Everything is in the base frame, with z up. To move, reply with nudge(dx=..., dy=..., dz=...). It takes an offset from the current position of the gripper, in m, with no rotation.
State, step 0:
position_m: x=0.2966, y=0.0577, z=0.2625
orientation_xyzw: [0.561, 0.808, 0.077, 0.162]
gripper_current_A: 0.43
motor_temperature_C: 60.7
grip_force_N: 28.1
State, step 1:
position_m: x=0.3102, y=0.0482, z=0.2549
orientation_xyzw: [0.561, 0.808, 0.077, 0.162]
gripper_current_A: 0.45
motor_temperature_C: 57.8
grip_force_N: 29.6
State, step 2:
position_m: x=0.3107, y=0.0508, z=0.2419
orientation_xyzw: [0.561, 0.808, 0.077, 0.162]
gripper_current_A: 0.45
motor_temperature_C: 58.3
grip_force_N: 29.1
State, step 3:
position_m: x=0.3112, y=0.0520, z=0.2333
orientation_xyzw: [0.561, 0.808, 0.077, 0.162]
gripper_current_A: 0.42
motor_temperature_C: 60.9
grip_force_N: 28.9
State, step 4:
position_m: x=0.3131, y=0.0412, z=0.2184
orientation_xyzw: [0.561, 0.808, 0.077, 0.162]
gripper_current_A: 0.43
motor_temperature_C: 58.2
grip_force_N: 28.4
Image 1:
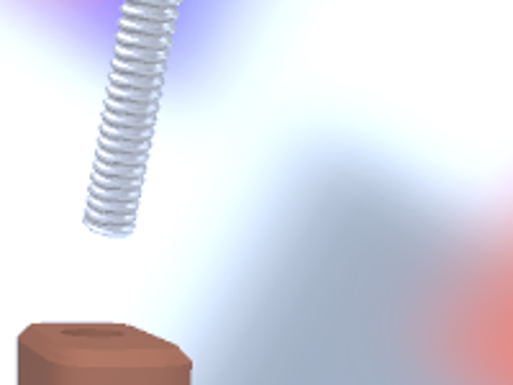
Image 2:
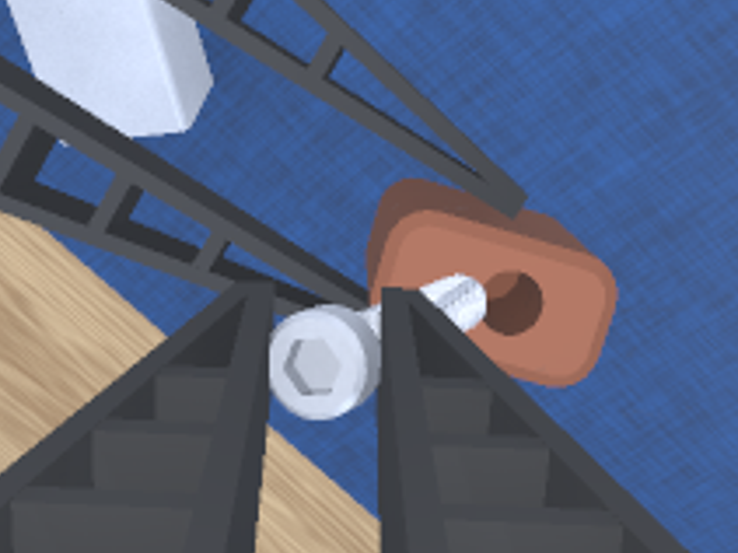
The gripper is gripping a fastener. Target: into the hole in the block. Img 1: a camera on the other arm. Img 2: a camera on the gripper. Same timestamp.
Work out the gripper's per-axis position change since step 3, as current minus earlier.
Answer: x=0.0019, y=-0.0108, z=-0.0149
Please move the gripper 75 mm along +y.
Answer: nudge(dx=0.0000, dy=0.0750, dz=0.0000)
